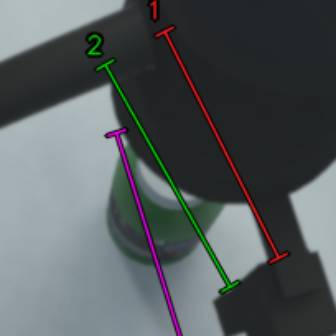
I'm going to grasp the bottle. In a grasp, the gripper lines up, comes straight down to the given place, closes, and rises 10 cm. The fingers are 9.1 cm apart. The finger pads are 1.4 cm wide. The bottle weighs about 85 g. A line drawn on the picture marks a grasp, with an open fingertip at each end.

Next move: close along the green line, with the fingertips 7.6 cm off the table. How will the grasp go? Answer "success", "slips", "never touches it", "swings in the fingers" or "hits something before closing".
success
